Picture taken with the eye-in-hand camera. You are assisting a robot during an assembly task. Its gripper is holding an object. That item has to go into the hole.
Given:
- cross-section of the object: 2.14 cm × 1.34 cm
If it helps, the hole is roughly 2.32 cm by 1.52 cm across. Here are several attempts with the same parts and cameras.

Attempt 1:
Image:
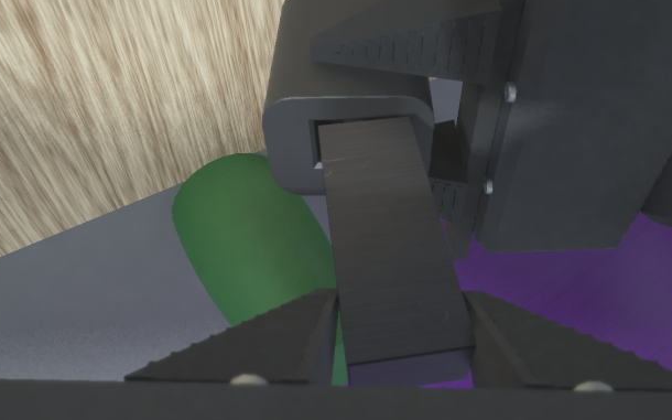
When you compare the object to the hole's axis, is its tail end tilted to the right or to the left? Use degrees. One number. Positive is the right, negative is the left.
7

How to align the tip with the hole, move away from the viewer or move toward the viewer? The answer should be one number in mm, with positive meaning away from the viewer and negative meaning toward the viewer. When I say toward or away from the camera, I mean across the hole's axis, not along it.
7
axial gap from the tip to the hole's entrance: 5 mm

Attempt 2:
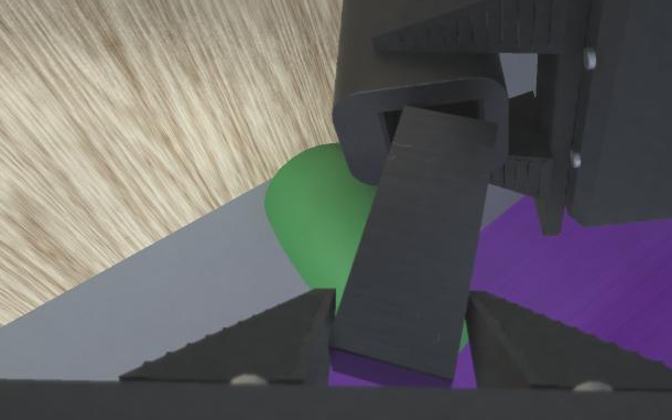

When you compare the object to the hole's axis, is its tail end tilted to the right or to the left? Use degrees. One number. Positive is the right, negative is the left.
-15

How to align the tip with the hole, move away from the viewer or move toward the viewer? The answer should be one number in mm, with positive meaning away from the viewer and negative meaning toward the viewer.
6
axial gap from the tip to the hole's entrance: 7 mm

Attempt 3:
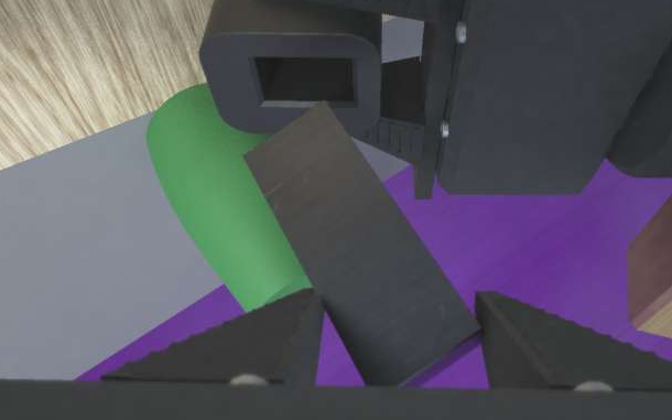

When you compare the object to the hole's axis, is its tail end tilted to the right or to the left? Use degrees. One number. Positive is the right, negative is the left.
31

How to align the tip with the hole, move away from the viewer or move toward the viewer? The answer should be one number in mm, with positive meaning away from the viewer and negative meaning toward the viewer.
0
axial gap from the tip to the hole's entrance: 18 mm

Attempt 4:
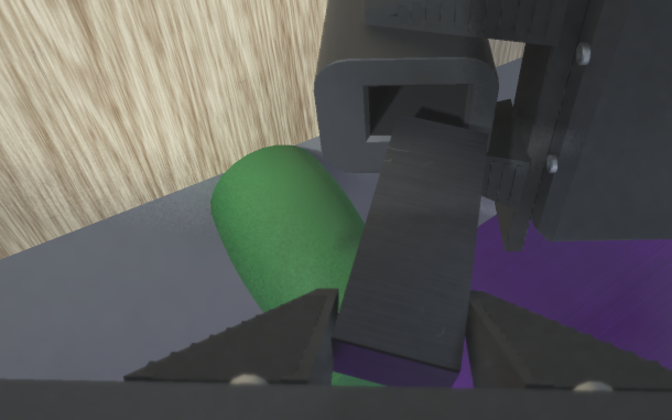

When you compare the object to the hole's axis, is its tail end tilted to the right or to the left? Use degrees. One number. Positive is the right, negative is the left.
-12

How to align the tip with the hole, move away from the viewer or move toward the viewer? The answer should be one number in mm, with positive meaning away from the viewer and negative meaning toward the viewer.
-6
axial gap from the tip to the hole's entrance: 5 mm

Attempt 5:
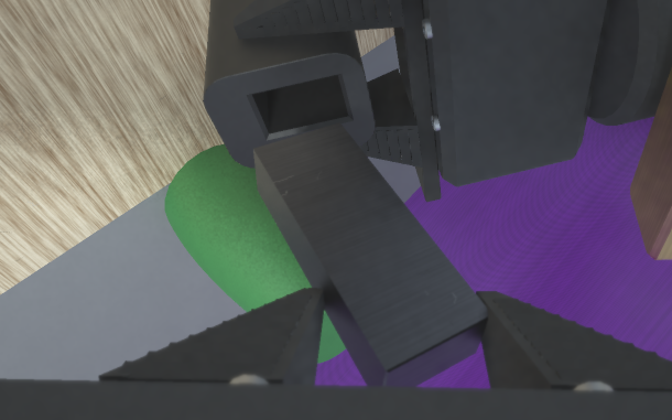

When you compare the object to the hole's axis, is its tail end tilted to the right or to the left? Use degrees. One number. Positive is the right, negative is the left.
21

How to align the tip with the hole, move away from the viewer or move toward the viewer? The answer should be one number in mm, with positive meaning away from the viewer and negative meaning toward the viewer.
6
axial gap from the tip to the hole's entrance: 23 mm

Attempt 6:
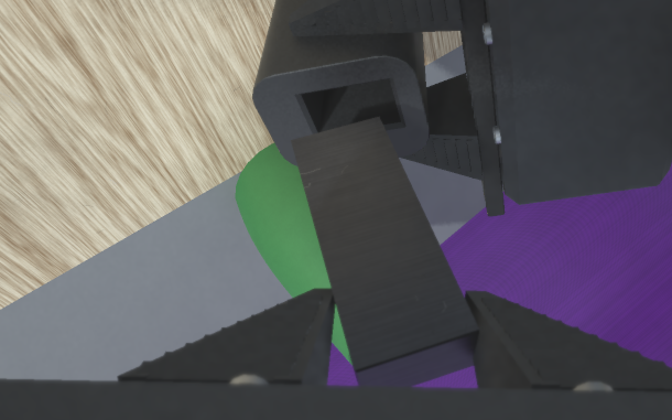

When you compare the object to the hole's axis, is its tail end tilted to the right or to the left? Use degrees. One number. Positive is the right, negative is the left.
17

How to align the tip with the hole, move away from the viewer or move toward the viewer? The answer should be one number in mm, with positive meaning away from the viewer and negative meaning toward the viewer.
1
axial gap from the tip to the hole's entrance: 14 mm

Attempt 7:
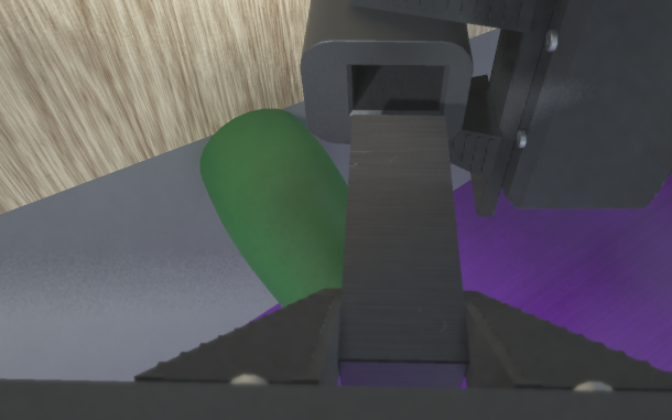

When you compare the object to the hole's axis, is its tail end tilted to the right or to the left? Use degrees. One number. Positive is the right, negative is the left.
0

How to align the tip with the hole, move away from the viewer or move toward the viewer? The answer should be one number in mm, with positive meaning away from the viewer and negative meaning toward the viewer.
0
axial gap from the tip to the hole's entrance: 15 mm

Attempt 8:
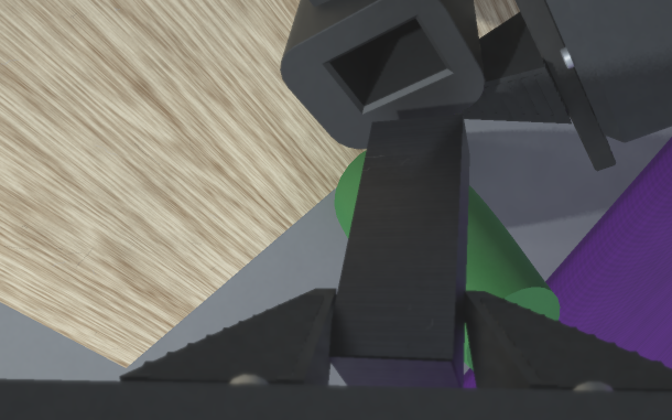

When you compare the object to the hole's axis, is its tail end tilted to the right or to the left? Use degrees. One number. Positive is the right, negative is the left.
-5

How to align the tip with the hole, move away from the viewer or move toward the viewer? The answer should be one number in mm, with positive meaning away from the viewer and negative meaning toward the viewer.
-14
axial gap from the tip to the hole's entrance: 8 mm
